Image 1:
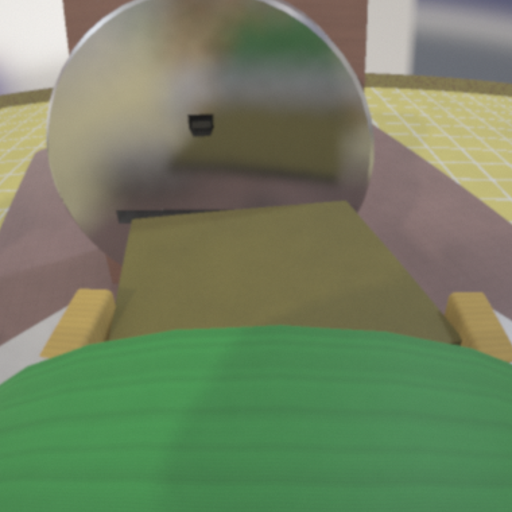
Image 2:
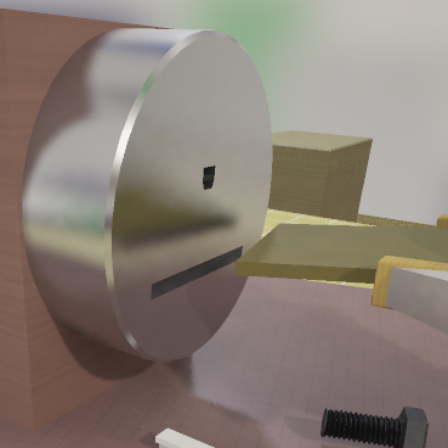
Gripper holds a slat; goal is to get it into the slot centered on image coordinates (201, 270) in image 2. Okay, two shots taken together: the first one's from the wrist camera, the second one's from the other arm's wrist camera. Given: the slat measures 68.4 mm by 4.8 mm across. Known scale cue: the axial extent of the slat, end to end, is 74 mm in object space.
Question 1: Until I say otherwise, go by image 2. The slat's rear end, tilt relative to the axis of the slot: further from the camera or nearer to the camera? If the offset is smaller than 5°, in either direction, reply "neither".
further
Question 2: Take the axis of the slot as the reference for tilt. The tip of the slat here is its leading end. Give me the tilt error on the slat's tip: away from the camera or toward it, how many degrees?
Toward the camera, 9.7°
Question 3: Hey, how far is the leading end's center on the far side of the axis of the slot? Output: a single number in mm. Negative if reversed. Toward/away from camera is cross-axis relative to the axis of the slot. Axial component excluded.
10.2
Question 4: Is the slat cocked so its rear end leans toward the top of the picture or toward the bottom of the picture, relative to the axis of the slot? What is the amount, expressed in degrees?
8.8° up
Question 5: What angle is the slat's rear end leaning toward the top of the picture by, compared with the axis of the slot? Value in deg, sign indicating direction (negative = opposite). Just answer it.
8.8
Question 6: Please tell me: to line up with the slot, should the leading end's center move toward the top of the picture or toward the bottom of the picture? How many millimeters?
13.5 mm down
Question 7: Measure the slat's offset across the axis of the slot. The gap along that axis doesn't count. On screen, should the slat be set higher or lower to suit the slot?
lower
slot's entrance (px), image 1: (208, 216)
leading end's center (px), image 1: (241, 216)
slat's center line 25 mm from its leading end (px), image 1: (253, 252)
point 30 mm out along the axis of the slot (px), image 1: (195, 264)
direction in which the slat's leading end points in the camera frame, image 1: [-0.16, -0.44, 0.88]
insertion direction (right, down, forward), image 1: [0.04, -0.54, 0.84]
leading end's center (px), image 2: (259, 246)
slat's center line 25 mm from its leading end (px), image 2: (324, 249)
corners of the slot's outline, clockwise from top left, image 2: (151, 284), (242, 245), (241, 258), (151, 300)
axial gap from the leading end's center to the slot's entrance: 17.2 mm
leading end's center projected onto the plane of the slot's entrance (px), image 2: (220, 238)
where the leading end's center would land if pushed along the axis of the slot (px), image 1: (245, 191)
